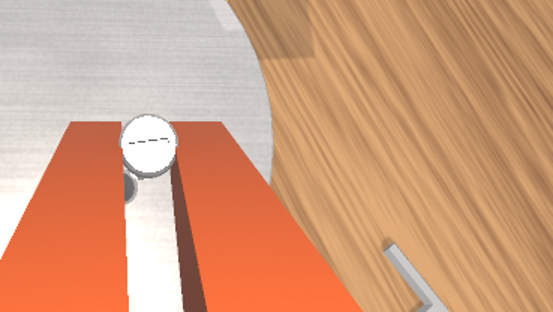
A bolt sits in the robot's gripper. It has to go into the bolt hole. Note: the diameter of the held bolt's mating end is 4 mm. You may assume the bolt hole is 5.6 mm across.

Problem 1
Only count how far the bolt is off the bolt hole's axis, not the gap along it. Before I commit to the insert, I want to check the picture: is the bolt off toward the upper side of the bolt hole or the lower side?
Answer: It's off toward the lower side in the picture.

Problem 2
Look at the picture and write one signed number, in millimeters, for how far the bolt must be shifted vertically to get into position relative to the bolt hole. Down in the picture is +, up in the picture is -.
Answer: -3.8 mm

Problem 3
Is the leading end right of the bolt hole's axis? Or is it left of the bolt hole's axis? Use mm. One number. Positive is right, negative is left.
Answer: -0.4

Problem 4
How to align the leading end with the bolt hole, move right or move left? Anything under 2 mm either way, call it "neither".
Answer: neither

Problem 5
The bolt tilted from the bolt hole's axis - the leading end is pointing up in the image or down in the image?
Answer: up

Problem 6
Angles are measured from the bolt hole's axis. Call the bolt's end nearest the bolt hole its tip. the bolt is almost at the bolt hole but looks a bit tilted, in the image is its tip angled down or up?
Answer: its tip is angled up.

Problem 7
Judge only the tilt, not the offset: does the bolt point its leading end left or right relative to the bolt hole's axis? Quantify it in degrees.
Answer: 6 degrees right

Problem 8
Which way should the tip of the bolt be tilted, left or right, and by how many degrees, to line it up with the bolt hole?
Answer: Left, 6 degrees
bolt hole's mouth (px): [120, 186]
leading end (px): [141, 167]
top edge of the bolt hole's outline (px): [120, 171]

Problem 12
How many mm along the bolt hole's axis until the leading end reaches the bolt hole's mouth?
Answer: Unclear when looking along the axis: roughly 22 to 40 mm. A look from the side would settle it.
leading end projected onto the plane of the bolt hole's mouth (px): [118, 208]
